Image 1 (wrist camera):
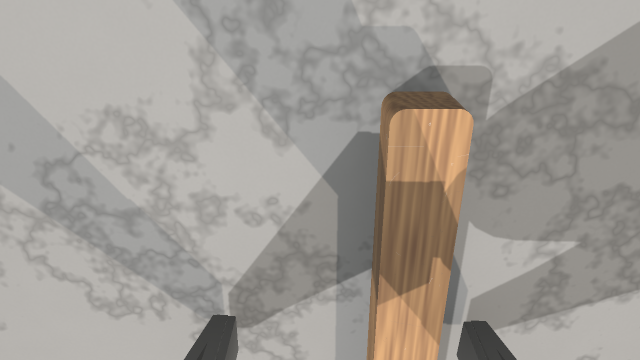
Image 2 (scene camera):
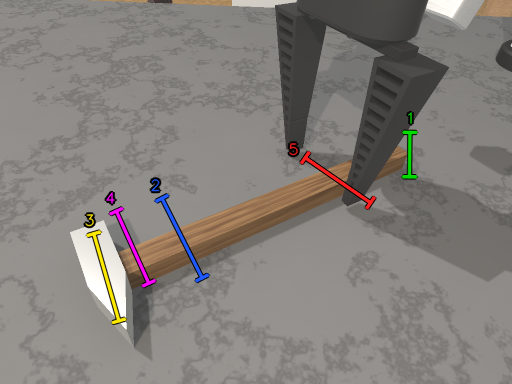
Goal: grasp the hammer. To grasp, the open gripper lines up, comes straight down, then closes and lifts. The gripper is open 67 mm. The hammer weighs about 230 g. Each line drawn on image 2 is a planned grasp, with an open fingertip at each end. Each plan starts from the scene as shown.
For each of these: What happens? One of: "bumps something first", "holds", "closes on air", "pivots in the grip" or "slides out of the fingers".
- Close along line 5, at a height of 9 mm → pivots in the grip
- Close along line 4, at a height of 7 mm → holds
